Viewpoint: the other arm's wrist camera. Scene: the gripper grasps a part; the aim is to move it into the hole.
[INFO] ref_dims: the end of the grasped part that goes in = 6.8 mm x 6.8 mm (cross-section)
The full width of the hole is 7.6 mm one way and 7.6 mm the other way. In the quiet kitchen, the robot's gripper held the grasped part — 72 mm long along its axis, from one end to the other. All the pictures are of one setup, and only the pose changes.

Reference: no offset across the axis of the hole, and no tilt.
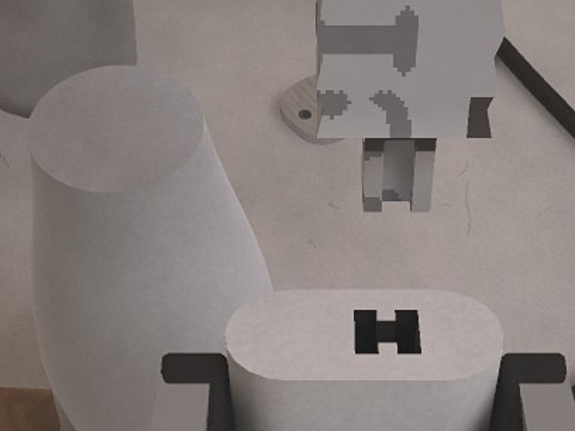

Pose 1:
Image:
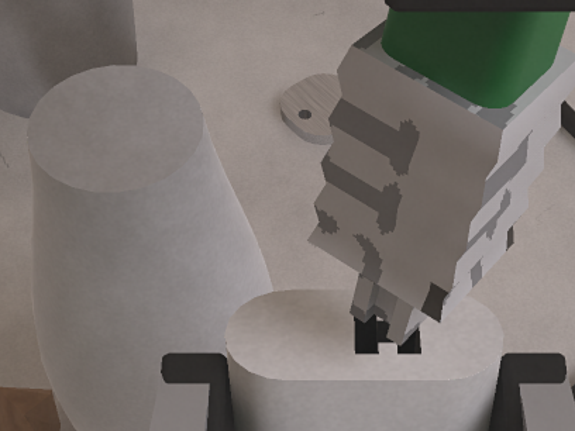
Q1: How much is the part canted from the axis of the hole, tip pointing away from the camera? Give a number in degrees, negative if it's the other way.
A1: 7
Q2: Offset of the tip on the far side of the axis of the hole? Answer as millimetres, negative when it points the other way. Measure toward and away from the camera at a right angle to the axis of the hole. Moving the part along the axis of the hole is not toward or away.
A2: -4
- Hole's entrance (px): x=387, y=331
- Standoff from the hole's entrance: 7 mm

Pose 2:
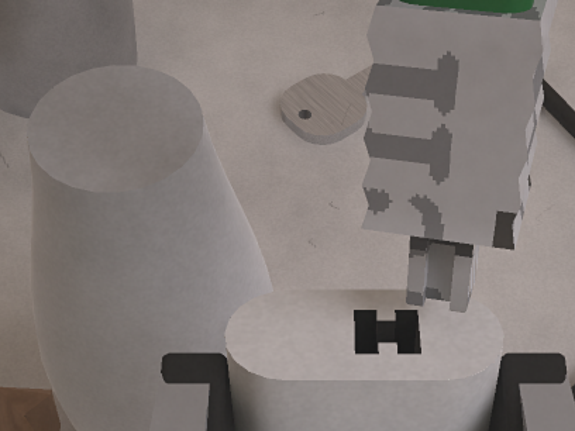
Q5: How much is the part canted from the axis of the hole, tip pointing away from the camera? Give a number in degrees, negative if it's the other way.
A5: -7
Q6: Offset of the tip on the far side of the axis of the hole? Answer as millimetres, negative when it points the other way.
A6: 1
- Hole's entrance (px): x=387, y=331
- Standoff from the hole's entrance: 5 mm

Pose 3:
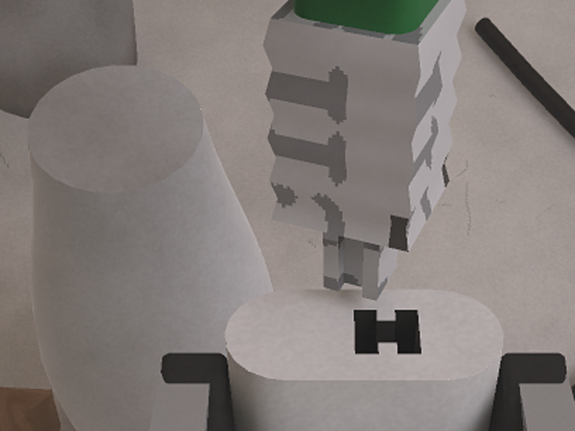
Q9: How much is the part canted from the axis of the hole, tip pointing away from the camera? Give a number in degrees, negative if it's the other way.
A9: -2
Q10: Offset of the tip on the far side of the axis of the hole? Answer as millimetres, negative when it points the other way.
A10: 6
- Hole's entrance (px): x=387, y=331
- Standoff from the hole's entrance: 3 mm

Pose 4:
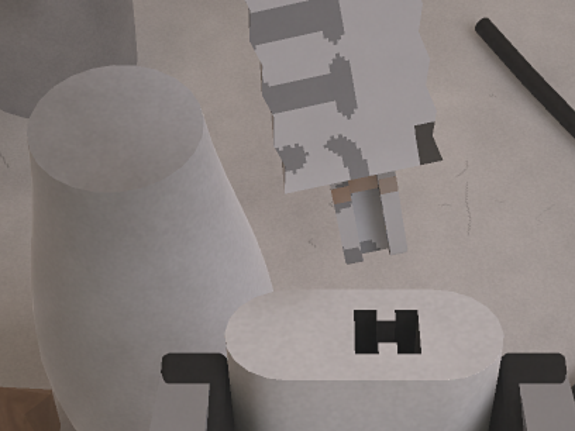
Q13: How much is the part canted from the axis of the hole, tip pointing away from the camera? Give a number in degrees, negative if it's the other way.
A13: -11
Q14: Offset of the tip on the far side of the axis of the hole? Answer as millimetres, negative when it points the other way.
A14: 2
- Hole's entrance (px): x=387, y=331
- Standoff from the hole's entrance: 11 mm

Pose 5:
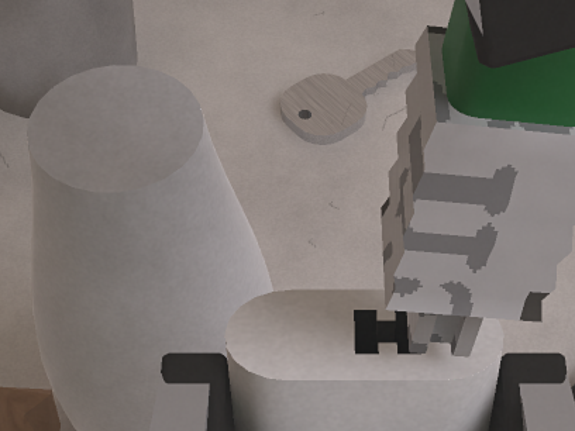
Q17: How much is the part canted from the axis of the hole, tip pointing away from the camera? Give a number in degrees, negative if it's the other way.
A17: 6
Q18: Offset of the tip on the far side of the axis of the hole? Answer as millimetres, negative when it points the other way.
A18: -3
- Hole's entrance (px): x=387, y=331
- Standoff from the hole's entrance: 3 mm
